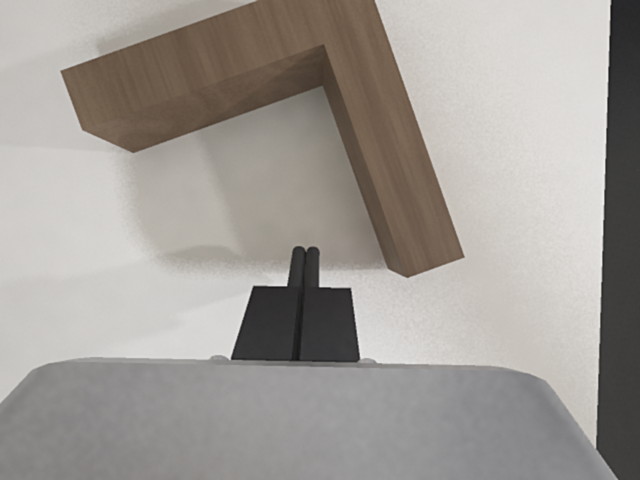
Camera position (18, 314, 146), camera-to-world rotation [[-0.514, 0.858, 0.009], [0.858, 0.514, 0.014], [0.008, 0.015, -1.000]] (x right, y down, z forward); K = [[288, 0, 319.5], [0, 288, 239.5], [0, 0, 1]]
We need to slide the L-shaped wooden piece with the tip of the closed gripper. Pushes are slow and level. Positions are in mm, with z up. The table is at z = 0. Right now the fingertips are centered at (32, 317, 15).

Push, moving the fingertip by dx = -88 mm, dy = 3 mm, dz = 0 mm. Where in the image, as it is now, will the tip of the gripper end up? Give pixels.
(410, 102)

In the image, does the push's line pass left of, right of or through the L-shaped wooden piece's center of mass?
Right of it

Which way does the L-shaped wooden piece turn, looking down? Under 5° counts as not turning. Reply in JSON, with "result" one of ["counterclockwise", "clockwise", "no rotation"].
{"result": "counterclockwise"}

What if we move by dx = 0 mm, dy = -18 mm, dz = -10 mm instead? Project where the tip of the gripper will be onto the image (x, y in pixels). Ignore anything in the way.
(275, 244)

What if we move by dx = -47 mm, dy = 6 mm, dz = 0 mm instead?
(370, 184)

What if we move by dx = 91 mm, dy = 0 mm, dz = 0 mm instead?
(204, 435)
